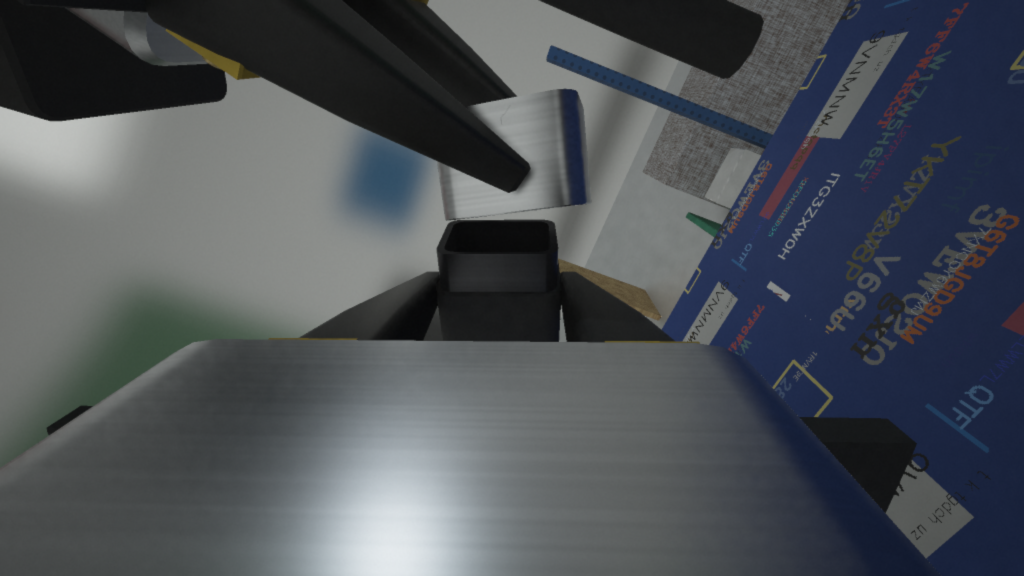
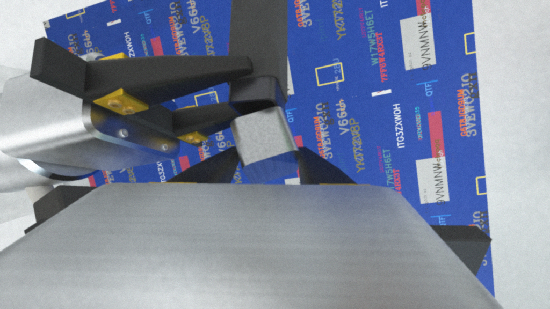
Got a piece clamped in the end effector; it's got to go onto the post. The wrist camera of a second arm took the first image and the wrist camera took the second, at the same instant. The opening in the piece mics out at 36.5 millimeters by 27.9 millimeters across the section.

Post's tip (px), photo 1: (499, 235)
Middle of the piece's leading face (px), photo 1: (521, 211)
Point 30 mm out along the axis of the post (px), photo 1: (495, 131)
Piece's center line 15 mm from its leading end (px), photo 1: (515, 158)
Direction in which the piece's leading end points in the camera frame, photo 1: [0.12, 0.98, 0.17]
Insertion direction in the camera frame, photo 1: [0.02, 0.86, 0.51]
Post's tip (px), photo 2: (259, 112)
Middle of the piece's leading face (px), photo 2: (260, 129)
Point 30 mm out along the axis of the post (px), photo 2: (257, 163)
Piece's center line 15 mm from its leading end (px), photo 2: (267, 150)
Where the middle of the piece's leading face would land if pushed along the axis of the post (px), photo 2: (260, 117)
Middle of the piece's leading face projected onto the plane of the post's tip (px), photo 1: (521, 237)

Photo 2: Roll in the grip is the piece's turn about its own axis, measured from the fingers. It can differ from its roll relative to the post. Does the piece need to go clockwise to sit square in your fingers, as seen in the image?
Yes

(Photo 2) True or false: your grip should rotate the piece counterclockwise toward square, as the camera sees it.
False

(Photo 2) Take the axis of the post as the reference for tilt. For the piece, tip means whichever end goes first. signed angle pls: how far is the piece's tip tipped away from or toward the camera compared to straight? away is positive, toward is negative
+13°

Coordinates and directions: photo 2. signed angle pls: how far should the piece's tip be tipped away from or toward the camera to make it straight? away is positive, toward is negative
-13°

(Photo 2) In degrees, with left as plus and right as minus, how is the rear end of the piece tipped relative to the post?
-17°

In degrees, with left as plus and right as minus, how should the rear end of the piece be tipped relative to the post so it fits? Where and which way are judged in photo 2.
+17°

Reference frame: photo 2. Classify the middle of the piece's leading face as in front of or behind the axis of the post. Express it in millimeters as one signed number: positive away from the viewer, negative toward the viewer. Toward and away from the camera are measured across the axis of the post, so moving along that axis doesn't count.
+6.9

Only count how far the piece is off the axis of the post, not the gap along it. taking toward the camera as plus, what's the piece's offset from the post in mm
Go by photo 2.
-6.9 mm

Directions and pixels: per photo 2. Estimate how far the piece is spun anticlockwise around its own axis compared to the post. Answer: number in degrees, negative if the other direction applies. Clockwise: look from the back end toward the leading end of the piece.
-11

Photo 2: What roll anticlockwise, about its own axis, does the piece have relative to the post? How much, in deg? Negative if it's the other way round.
-11
